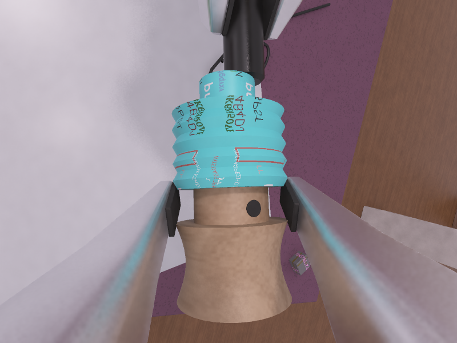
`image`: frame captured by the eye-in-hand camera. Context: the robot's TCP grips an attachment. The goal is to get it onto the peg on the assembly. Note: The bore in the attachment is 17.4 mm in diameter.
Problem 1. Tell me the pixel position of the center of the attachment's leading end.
(226, 82)

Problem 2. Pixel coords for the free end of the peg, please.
(244, 82)

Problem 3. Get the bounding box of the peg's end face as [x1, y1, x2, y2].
[228, 77, 260, 87]

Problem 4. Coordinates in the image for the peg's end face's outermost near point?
(244, 77)

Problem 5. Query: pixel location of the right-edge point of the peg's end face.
(260, 82)

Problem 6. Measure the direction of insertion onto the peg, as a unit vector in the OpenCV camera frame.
[-0.03, -1.00, -0.01]

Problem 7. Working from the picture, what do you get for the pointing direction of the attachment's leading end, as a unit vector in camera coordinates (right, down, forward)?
[-0.03, -1.00, 0.08]

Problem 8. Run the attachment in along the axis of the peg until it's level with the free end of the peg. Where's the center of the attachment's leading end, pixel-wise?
(226, 79)

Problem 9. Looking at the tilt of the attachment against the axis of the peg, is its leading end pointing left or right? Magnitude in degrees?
0 degrees

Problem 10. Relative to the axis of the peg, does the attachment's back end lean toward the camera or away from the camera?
Toward

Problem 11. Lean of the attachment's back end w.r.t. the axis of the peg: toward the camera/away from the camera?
Toward

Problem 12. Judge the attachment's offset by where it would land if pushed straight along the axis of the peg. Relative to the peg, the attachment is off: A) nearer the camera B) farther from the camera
A

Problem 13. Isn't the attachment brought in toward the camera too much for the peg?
Yes

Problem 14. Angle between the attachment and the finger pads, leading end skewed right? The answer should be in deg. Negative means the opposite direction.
0

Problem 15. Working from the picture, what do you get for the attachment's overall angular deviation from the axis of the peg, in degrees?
5
